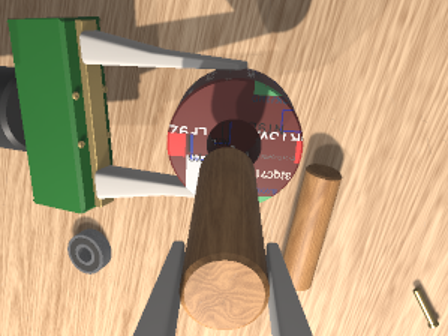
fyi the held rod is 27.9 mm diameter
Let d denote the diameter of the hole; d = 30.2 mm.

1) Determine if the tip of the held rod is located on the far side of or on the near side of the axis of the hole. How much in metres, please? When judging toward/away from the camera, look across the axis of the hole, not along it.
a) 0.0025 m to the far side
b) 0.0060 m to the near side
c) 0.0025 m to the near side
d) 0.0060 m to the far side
d
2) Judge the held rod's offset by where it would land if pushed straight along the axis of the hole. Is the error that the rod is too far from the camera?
Yes
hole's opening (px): [234, 145]
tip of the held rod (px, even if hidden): [227, 172]
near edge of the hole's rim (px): [235, 119]
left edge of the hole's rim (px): [206, 144]
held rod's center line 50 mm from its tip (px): [226, 219]
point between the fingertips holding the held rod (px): [225, 258]
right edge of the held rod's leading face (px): [251, 173]
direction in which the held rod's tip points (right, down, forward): [-0.01, -0.31, 0.95]
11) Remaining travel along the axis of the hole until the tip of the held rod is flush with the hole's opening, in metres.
Hard to tell from this far: about 0.0090 to 0.0370 m. A closer look would settle it.
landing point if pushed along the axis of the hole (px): [228, 155]
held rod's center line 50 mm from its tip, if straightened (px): [223, 218]
